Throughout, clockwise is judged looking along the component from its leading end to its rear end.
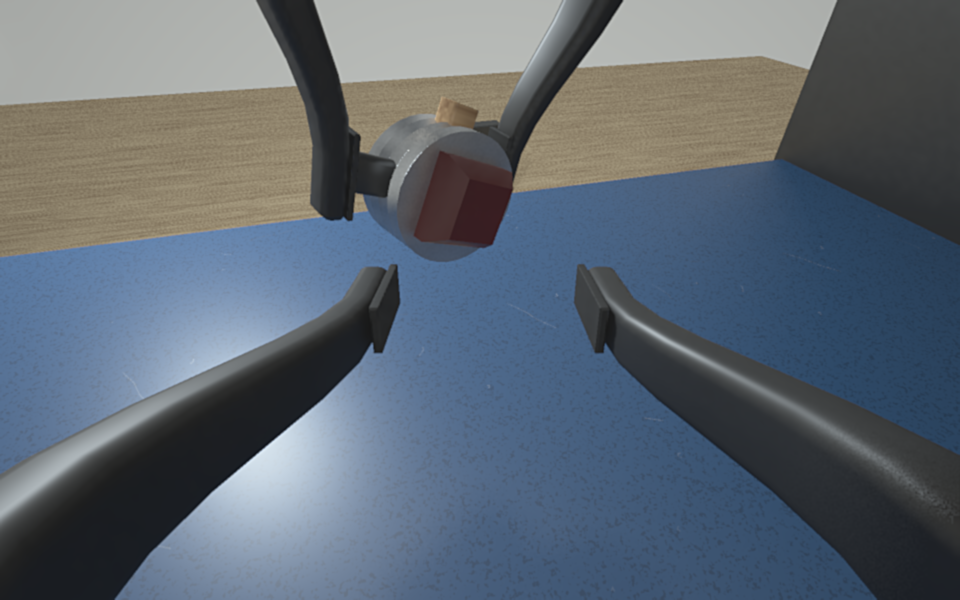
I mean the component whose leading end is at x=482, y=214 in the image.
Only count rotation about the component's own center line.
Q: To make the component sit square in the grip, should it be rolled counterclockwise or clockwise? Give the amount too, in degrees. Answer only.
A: counterclockwise, 13°

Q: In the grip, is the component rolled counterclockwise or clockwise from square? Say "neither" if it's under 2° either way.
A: clockwise
